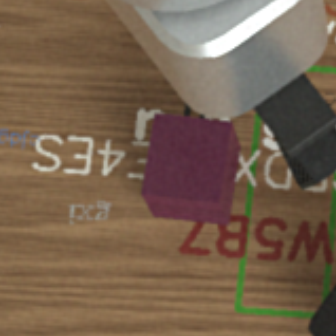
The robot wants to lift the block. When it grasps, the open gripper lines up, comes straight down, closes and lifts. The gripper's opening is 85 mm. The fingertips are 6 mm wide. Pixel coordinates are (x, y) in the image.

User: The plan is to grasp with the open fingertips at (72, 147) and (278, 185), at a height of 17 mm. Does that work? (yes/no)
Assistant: yes
